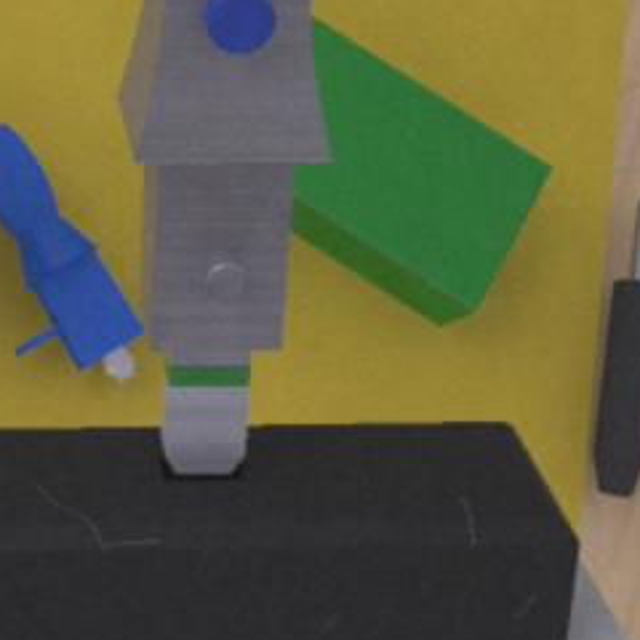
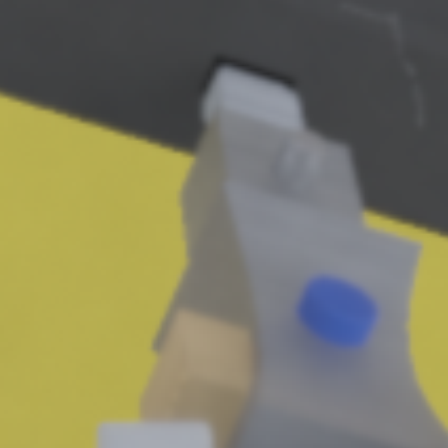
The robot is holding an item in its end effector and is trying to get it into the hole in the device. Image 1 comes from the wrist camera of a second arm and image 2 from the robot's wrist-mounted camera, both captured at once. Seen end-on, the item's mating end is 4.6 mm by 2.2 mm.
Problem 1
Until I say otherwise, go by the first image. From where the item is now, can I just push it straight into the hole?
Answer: Yes. It's lined up and straight, so push it straight in.
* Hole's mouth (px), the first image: (201, 468)
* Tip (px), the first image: (201, 465)
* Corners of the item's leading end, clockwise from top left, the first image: (172, 458), (226, 457), (231, 472), (175, 473)
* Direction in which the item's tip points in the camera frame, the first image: [0.00, 0.94, 0.34]
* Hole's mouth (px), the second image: (248, 86)
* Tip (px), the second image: (247, 88)
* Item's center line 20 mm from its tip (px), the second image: (283, 280)
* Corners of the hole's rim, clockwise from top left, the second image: (216, 53), (297, 80), (280, 118), (199, 92)
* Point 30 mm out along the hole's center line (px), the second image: (306, 394)
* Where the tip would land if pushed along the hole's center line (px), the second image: (247, 87)
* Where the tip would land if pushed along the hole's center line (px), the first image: (201, 467)
